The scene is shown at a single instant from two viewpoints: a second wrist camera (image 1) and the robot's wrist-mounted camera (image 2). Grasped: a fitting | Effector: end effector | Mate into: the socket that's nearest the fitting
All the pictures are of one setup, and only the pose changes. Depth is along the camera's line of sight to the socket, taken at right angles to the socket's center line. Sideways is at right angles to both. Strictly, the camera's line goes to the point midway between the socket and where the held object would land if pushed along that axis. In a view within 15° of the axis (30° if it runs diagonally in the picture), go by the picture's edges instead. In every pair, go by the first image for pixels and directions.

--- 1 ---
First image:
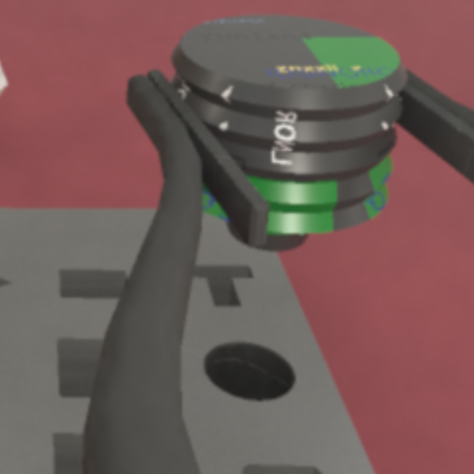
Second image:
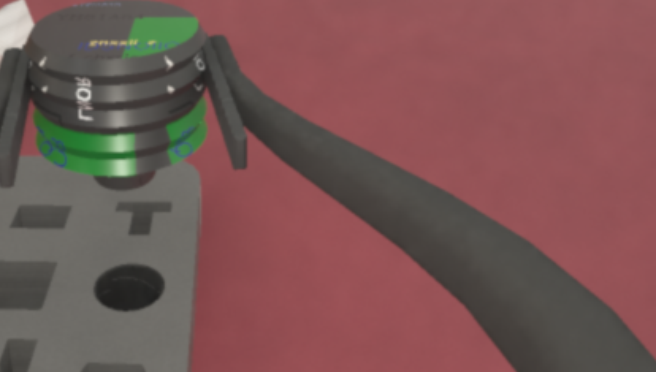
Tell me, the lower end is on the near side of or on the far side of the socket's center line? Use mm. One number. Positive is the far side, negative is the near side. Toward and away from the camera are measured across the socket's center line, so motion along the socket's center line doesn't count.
0.2
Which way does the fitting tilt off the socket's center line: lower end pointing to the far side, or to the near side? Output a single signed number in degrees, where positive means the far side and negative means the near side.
0.3

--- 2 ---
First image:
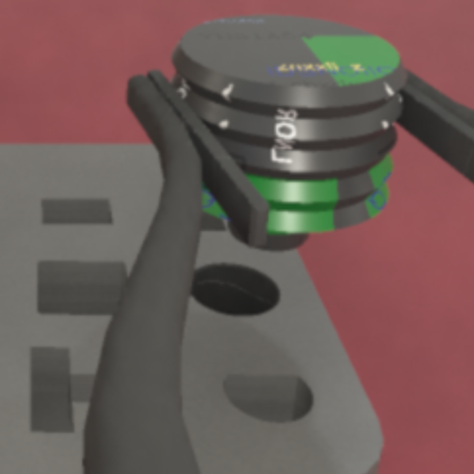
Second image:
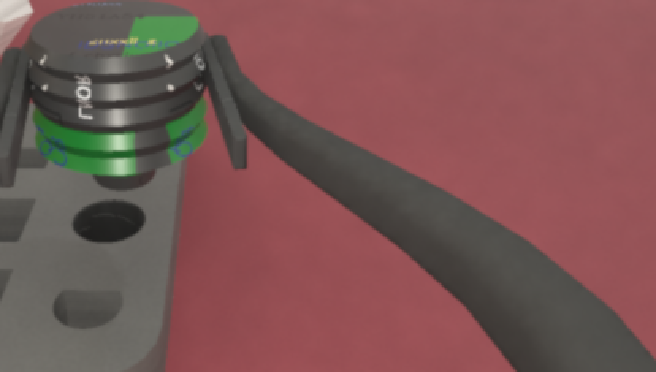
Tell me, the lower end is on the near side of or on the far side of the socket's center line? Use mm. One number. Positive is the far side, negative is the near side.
-0.5
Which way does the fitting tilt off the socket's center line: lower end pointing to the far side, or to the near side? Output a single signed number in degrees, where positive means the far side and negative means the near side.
-0.5

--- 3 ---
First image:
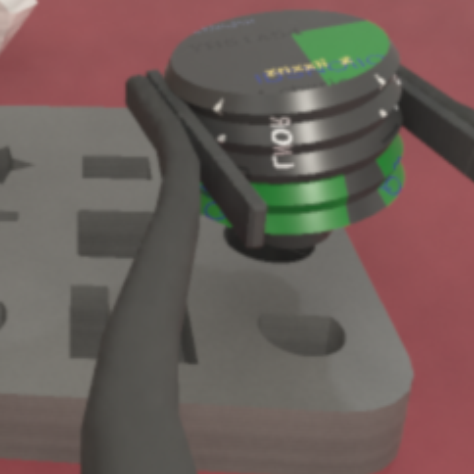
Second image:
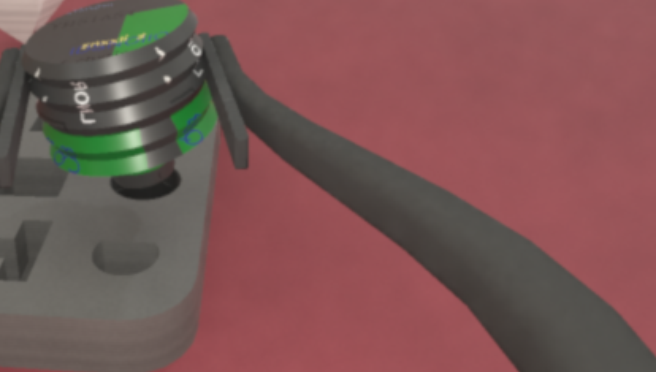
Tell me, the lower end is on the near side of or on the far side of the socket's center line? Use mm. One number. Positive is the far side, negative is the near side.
-7.5
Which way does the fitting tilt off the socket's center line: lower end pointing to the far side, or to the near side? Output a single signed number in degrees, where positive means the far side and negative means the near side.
4.0

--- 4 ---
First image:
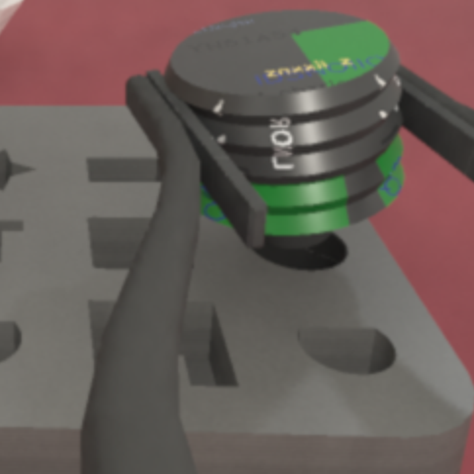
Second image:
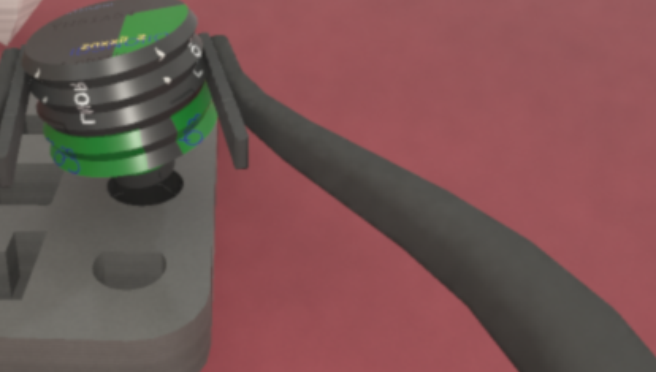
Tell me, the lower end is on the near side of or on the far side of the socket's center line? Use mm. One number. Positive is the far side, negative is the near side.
2.2
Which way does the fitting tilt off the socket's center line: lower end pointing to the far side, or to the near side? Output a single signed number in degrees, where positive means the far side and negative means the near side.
4.8
